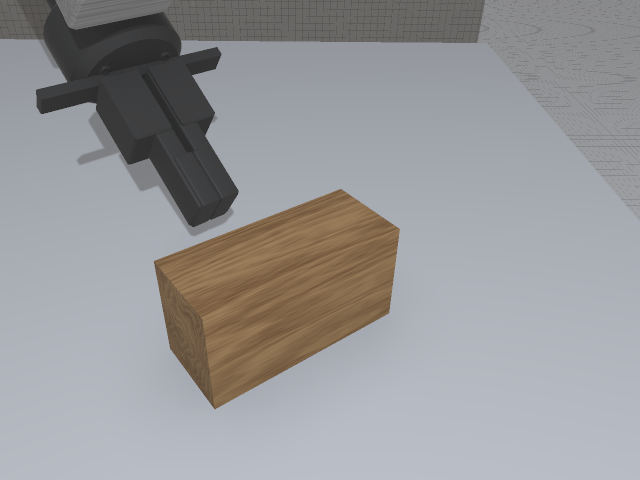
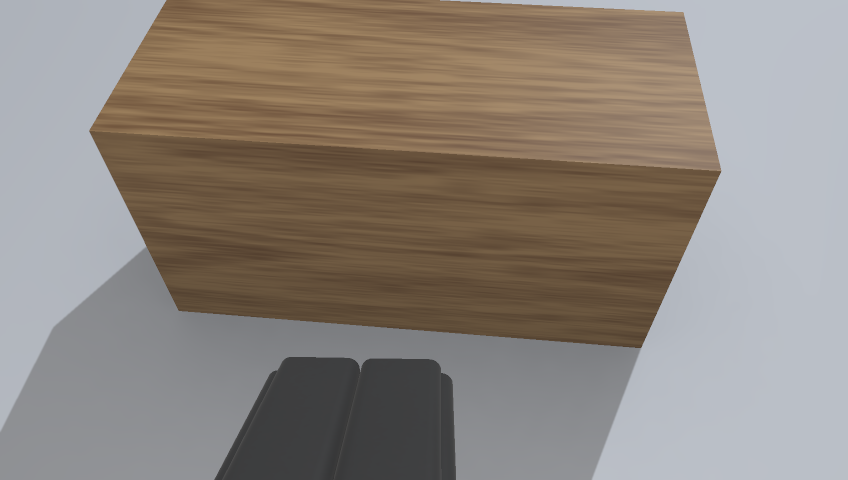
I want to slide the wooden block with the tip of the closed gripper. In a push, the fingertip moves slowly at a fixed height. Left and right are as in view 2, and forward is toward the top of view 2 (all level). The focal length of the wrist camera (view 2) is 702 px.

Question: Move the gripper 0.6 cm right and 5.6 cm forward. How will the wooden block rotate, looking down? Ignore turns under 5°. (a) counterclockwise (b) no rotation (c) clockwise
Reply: b

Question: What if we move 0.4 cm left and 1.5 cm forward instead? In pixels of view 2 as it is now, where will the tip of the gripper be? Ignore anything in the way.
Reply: [340, 346]
